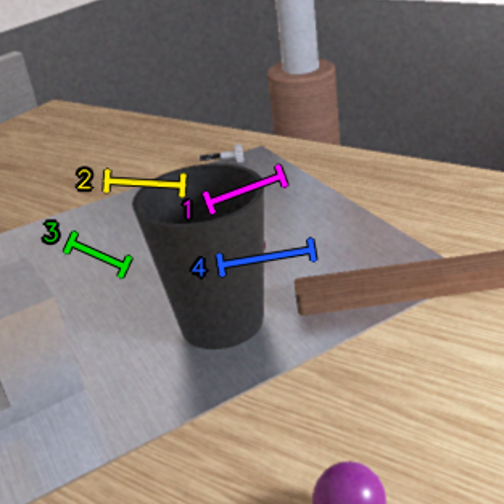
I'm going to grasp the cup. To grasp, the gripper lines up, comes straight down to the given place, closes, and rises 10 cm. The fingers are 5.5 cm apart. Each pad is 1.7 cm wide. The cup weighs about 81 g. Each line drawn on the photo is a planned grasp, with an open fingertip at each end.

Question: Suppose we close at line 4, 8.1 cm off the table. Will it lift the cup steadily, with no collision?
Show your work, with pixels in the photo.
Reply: Open fingertips: [220, 265] and [311, 249]
Way in: a finger hits the cup at [204, 224].
Answer: No.
